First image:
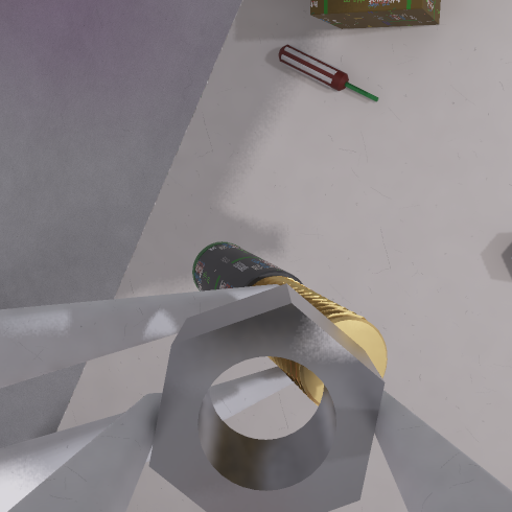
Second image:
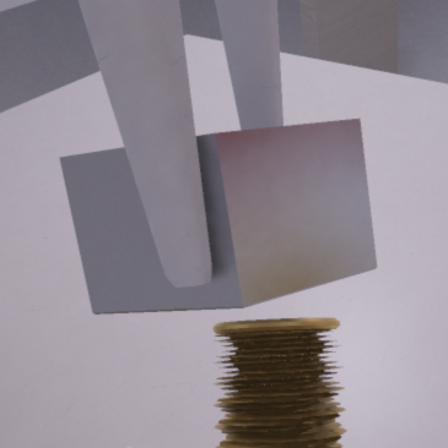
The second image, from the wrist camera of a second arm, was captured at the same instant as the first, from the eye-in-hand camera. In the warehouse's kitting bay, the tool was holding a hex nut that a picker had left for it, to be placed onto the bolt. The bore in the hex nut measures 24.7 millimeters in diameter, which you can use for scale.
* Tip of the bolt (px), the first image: (346,364)
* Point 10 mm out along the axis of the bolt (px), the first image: (365,379)
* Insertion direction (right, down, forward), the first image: [-0.35, -0.10, 0.93]
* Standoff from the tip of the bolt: 6.0 mm
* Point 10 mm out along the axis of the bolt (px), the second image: (274,266)
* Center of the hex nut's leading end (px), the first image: (266,383)
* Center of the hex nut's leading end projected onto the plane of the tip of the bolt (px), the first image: (258,374)
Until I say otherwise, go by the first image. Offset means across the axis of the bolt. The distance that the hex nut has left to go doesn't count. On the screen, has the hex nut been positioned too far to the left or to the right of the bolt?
It has been positioned too far to the left.
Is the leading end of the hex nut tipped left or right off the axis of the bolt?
Right
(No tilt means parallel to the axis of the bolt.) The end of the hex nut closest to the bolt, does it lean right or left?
It leans right.
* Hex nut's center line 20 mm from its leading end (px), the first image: (267,423)
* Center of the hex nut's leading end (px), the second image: (236,277)
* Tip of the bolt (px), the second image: (276,321)
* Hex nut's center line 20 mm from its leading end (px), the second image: (214,143)
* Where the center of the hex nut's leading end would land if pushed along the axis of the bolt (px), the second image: (237,317)
